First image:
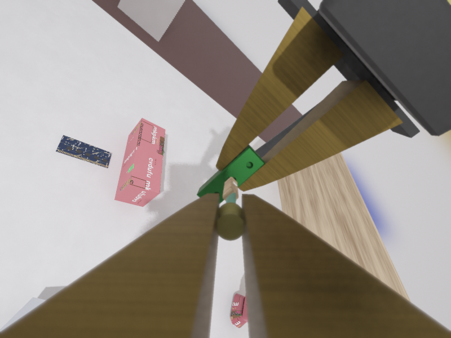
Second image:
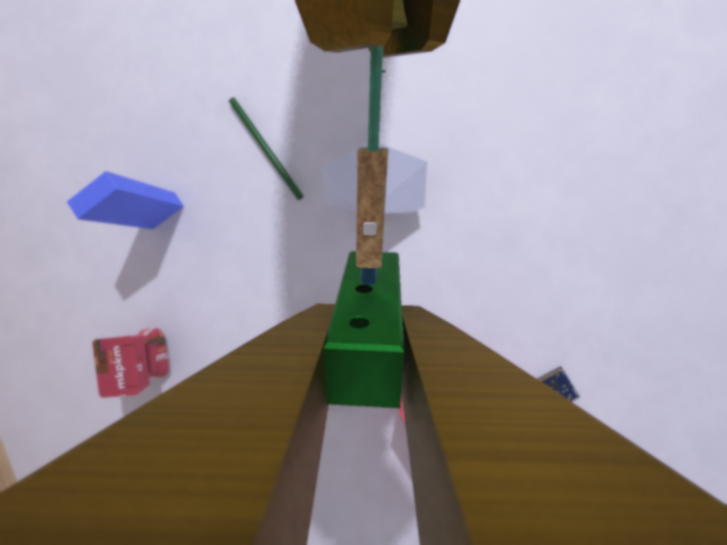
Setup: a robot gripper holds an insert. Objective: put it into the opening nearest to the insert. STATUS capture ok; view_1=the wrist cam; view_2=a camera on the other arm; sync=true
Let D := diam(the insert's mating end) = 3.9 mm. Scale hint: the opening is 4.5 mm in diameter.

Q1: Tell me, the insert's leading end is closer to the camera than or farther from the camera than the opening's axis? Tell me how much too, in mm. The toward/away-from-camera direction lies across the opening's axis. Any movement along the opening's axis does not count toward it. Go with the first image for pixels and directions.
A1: 0 mm
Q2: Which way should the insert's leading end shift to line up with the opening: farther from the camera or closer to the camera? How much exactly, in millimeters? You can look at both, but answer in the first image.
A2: 0 mm
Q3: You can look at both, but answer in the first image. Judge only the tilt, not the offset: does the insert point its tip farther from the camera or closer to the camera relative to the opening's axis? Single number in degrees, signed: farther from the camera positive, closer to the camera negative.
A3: 2
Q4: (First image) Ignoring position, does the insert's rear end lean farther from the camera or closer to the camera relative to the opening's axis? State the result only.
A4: Closer
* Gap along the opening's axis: 2 mm
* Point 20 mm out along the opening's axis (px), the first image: (233, 190)
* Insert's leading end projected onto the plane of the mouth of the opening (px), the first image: (230, 179)
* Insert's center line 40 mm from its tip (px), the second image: (374, 110)
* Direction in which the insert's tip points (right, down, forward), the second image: [-0.02, 0.89, 0.45]
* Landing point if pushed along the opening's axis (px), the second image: (368, 287)
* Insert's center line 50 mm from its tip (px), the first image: (230, 210)
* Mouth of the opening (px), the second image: (364, 288)
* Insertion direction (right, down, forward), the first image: [0.03, -0.24, 0.97]
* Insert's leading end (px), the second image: (368, 281)
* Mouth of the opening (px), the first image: (232, 180)
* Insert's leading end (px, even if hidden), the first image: (230, 180)
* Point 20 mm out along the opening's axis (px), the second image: (364, 213)
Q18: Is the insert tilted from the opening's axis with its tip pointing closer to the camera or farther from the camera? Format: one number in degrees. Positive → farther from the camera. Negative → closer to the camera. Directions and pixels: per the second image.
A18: 1
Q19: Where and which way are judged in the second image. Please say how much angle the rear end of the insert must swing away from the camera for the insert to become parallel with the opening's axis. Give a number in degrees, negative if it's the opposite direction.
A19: 1
